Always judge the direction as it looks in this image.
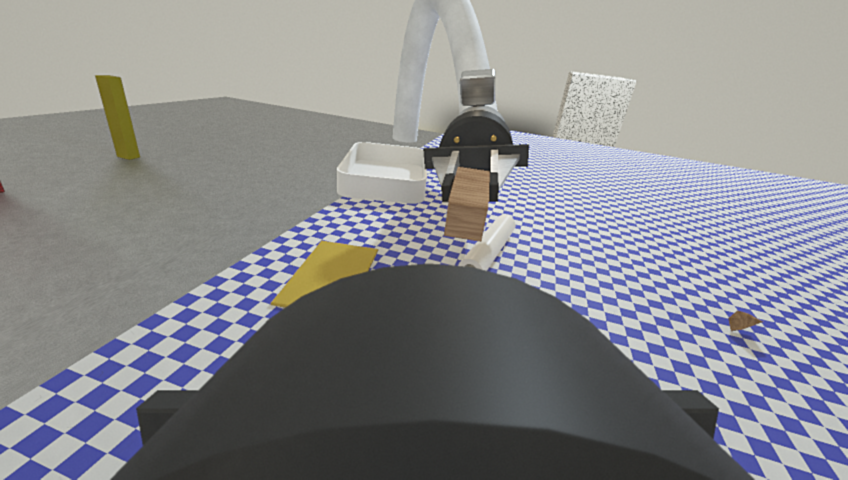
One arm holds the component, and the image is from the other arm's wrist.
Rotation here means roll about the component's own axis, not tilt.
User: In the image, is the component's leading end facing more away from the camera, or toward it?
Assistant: Toward

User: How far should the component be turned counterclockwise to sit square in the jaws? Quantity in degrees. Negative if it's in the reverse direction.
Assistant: 10
